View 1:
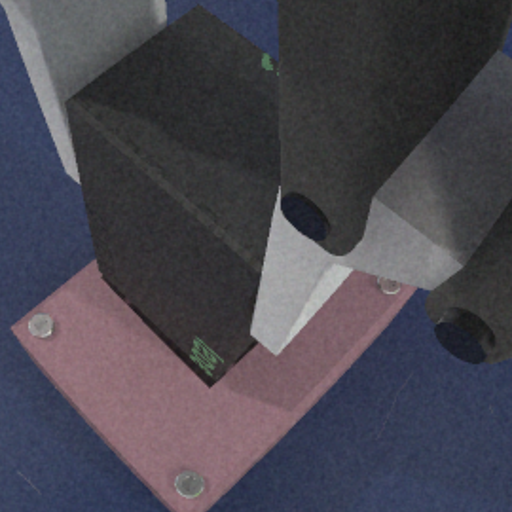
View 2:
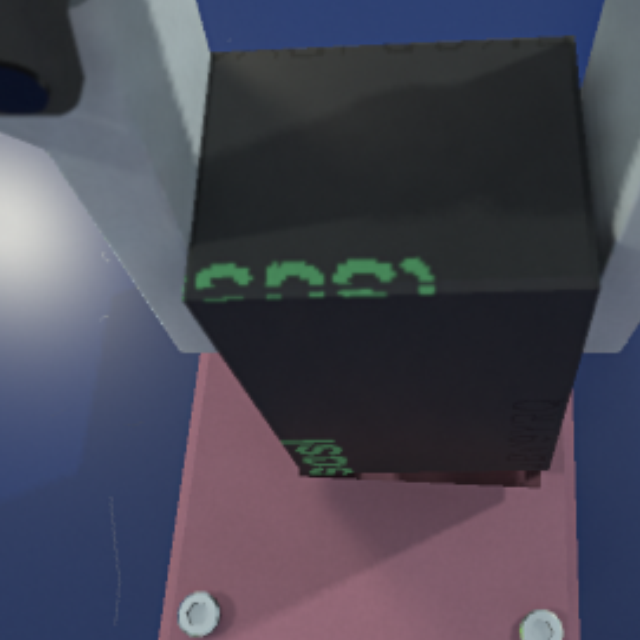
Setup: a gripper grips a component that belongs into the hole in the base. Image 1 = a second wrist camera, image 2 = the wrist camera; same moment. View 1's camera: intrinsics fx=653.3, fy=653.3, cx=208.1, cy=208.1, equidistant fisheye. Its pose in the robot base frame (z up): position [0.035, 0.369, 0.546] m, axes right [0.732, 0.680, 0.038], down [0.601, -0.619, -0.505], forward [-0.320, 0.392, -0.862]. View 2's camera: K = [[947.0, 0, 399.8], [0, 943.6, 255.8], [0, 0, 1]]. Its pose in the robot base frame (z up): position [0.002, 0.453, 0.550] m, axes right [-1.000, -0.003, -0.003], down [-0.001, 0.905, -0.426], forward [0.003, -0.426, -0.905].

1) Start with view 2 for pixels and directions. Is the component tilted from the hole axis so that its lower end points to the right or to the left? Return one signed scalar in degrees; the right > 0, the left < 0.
4
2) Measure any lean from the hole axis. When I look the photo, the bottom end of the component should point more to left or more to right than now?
left
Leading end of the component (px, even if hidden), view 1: [197, 284]
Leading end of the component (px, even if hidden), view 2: [424, 385]
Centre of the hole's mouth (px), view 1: [197, 292]
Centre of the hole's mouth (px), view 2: [423, 393]
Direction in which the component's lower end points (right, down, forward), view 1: [-0.08, 0.45, 0.89]
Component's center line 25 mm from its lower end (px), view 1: [206, 236]
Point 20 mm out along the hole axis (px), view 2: [426, 348]
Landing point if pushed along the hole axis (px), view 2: [423, 393]
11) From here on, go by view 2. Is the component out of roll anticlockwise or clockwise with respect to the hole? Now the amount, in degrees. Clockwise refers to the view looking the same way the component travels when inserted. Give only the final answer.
Anticlockwise, 3°
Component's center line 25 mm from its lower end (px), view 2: [413, 318]
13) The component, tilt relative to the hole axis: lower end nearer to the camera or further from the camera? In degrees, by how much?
Nearer, 1°
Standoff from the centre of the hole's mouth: 4 mm
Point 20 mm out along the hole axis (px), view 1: [199, 251]
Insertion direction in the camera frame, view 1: [-0.04, 0.51, 0.86]
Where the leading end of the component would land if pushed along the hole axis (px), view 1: [197, 292]
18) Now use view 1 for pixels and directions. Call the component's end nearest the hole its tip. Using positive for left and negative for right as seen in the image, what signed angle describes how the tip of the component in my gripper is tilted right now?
2°
